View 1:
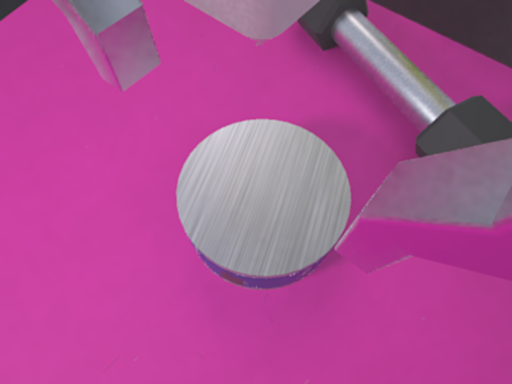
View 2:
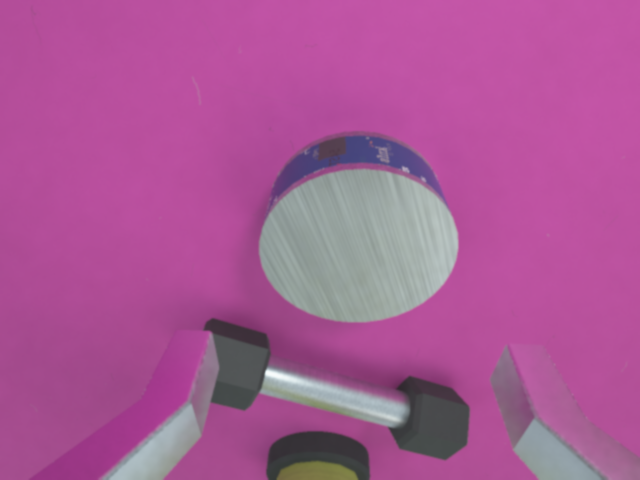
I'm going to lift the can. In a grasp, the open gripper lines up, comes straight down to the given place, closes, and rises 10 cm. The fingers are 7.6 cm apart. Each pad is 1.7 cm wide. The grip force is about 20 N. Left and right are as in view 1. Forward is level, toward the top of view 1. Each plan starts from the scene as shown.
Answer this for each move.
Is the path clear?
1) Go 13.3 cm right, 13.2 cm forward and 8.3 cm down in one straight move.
No.
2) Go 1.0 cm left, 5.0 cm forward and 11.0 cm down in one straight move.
No.
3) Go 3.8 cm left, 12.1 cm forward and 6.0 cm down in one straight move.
Yes.
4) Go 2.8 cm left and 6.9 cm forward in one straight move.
Yes.
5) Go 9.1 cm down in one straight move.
No.
